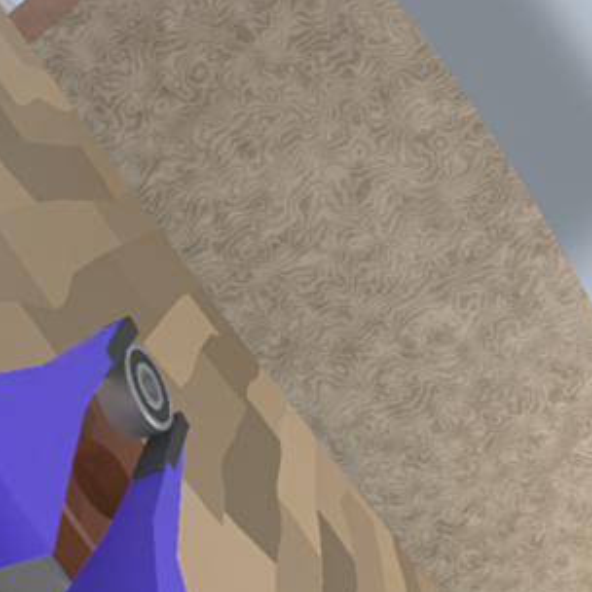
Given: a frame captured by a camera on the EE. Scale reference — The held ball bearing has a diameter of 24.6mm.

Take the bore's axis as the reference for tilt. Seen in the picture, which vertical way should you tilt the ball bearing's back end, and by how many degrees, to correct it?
Up, 11°

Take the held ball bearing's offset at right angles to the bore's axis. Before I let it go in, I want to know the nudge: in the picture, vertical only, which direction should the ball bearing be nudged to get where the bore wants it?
Down

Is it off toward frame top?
Yes

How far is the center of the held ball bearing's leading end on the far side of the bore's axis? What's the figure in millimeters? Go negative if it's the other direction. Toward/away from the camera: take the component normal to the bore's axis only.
11

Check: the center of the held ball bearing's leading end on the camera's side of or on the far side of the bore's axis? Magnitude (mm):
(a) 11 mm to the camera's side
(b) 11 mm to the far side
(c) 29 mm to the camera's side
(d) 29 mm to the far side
b
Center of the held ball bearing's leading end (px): (119, 398)
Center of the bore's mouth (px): (104, 479)
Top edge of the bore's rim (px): (77, 439)
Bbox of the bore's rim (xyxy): [70, 437, 137, 523]
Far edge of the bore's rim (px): (122, 465)
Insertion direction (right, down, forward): [-0.81, 0.56, 0.15]
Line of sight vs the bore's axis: 59 degrees
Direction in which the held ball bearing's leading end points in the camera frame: [-0.91, 0.39, 0.12]
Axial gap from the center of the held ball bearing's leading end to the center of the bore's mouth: 12 mm
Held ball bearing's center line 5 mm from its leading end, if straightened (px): (133, 388)
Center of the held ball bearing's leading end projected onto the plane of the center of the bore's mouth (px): (88, 419)
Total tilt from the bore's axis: 11 degrees
